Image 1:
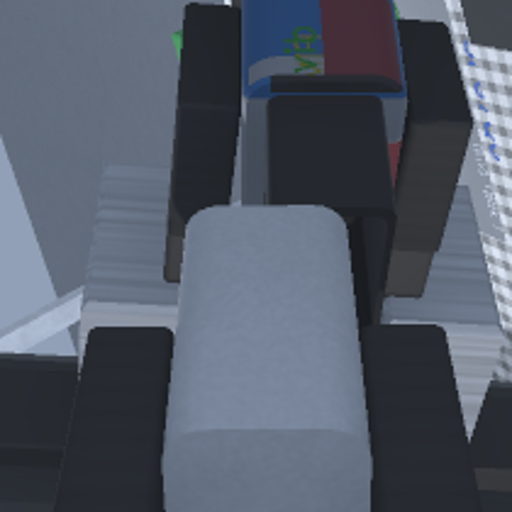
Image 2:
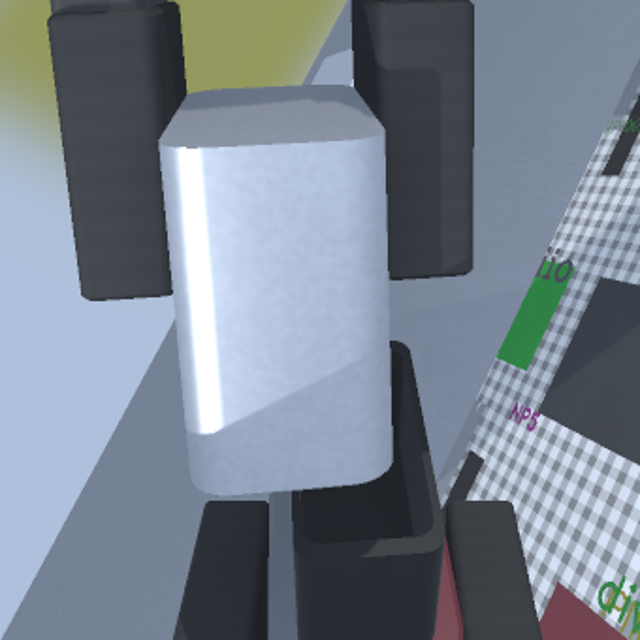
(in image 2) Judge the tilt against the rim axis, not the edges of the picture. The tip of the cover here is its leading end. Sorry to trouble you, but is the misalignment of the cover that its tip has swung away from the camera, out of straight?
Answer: No

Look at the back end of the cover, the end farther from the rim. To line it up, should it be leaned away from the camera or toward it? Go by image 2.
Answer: Toward it

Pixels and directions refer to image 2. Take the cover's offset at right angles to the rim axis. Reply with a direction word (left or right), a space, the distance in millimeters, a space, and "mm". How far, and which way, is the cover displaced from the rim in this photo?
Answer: left 7.0 mm

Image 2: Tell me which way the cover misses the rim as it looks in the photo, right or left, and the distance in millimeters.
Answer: Left, 7.0 millimeters

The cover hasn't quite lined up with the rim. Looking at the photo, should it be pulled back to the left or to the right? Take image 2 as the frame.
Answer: It should be pulled back to the right.

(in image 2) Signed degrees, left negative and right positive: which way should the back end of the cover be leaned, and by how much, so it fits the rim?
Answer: +2°

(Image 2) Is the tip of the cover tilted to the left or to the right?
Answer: The tip is tilted to the right.

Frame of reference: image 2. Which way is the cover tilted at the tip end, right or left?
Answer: Right
